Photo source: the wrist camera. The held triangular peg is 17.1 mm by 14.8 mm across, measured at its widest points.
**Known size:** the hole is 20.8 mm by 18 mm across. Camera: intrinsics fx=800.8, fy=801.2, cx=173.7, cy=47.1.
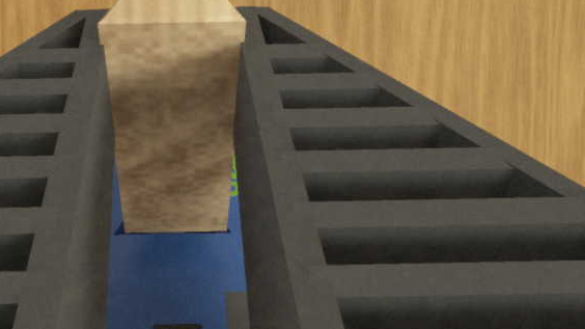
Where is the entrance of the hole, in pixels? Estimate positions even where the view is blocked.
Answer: (172, 203)
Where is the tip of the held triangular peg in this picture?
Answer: (175, 206)
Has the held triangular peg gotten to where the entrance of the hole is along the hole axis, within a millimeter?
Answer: no
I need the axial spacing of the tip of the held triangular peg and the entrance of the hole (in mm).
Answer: 6
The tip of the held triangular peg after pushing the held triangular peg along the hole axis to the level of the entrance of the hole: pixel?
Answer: (175, 222)
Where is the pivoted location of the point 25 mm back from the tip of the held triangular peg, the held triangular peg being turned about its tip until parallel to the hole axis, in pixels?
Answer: (175, 127)
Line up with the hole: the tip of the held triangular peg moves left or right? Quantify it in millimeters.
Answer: 1 mm left
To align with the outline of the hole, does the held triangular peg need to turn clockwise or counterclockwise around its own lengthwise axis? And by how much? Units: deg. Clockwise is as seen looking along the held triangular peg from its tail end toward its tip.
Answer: 0 degrees
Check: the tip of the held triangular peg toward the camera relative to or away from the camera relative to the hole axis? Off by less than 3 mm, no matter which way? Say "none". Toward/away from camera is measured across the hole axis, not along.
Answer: toward
